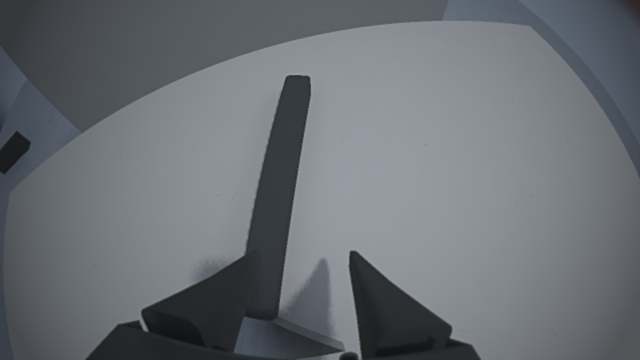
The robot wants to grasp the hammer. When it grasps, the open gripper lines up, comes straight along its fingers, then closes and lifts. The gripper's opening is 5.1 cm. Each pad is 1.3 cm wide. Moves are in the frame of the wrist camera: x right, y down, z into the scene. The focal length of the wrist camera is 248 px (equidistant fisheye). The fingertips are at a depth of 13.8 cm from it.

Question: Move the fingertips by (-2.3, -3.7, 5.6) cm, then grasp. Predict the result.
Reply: It swings in the fingers, since they grip too far from its center of mass.

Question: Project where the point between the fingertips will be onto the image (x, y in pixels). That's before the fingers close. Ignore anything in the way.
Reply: (280, 190)

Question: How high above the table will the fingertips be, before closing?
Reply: 0.9 cm
